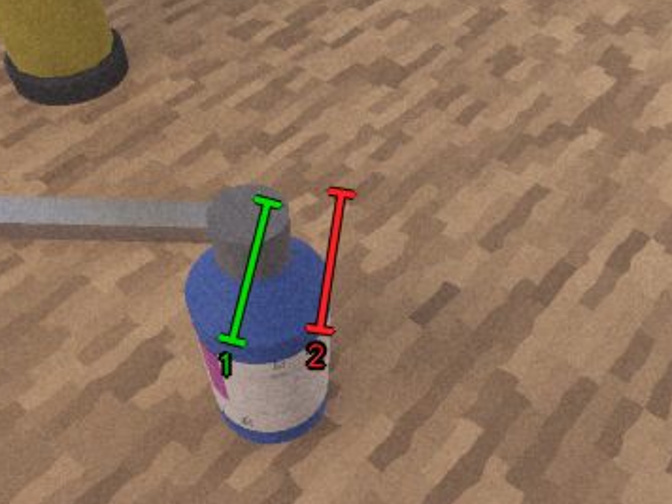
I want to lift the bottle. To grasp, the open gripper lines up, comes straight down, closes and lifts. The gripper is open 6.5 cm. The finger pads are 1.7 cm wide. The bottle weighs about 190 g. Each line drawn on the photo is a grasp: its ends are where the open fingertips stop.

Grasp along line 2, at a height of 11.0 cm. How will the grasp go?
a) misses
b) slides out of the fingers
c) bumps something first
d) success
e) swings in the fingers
a
